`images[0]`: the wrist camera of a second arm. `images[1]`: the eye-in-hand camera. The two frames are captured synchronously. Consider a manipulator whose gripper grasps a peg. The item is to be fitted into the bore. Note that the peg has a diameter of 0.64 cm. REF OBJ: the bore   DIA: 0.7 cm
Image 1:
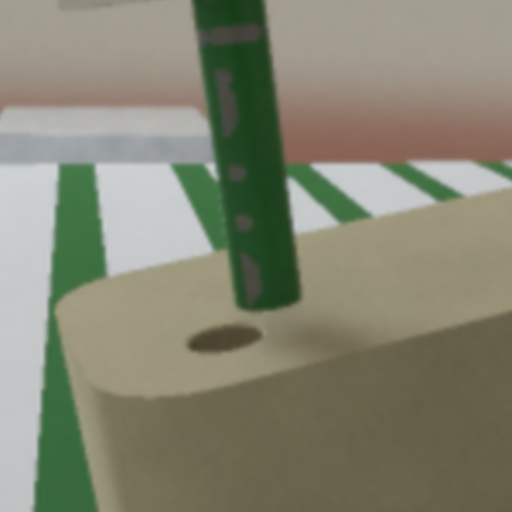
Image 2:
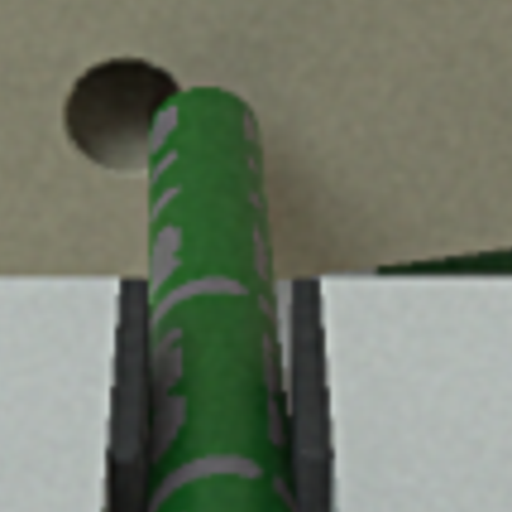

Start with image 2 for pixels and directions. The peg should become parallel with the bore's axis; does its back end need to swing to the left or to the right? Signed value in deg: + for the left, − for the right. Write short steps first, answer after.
Leading end at (204, 138)
30 mm back along its center line: (216, 400)
If it were straight, that would be at (201, 410)
The difference has a component of 15.1 px to the right
At about 21.75 px/mm, that's 15.1 / 21.75 = 0.7 mm
Its back end leans asin(0.7 / 30) = 1° that way, so its leading end points to the left
Answer: 1
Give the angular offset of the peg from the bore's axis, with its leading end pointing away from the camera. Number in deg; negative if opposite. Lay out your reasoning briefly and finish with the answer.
If it were straight, the peg would be seen about 24° from end-on
It's seen about 23° from end-on
Its back end leans 24 - 23 = 1° nearer to the camera, so its leading end points further from the camera
Answer: 1
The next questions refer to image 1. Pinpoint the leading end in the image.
(268, 300)
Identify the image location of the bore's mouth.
(225, 337)
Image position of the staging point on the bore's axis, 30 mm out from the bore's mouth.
(169, 12)
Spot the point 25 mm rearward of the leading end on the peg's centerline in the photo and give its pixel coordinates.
(232, 29)
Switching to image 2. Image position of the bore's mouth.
(127, 118)
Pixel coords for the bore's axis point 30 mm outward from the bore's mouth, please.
(105, 379)
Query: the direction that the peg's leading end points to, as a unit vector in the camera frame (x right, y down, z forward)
[-0.02, -0.28, 0.96]
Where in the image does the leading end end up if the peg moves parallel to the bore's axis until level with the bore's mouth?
(205, 118)
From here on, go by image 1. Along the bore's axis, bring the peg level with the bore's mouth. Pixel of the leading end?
(273, 328)
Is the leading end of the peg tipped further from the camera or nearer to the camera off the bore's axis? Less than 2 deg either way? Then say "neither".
neither
